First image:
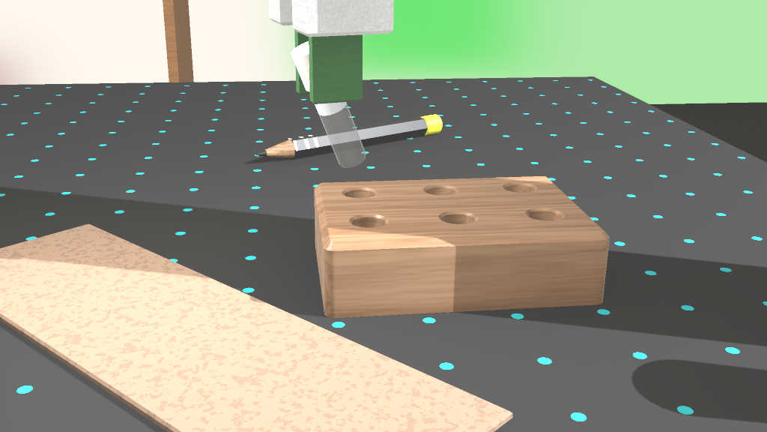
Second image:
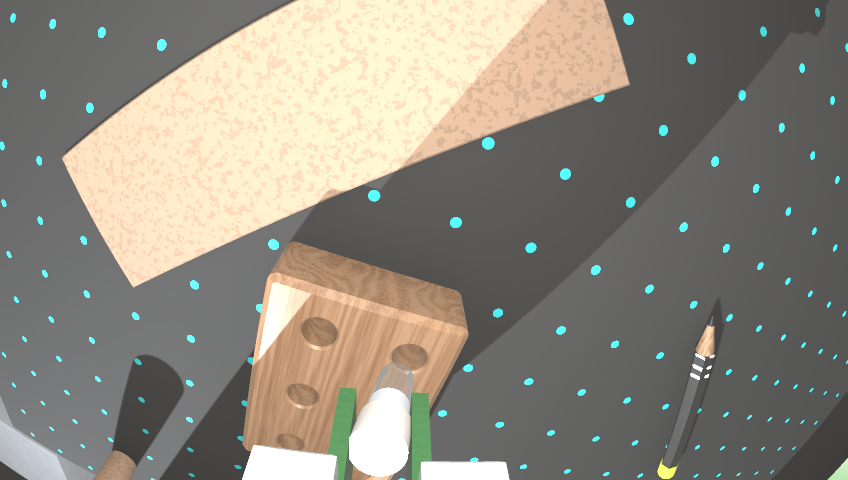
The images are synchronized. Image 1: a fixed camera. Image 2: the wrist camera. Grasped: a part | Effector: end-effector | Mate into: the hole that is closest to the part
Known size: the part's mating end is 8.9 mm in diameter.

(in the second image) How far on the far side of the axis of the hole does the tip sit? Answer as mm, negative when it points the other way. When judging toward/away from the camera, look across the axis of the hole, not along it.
-4
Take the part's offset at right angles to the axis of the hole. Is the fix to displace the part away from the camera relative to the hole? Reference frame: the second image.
Yes
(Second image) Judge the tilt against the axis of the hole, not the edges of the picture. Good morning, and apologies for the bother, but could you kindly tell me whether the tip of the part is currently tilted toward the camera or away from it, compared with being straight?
Away
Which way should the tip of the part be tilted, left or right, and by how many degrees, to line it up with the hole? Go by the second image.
Left, 4 degrees
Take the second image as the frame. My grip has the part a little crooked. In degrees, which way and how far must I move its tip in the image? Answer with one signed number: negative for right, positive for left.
4°
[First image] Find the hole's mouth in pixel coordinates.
[359, 192]
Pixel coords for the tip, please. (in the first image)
[353, 160]
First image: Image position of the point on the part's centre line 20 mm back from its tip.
[331, 104]
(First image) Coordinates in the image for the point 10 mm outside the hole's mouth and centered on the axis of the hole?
[359, 162]
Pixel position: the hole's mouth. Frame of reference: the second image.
[409, 359]
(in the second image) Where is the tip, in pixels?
[396, 377]
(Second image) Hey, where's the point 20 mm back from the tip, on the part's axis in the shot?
[388, 408]
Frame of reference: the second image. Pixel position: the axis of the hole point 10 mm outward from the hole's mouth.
[409, 383]
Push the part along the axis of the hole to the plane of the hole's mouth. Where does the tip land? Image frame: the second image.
[397, 349]
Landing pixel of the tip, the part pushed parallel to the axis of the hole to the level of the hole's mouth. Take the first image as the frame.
[353, 196]
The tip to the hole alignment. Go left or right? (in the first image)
Right
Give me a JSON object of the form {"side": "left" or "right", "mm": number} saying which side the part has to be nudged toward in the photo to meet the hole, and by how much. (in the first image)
{"side": "right", "mm": 2}
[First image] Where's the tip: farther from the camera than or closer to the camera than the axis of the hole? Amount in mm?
4 mm closer
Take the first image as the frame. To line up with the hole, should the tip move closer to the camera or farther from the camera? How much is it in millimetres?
4 mm farther
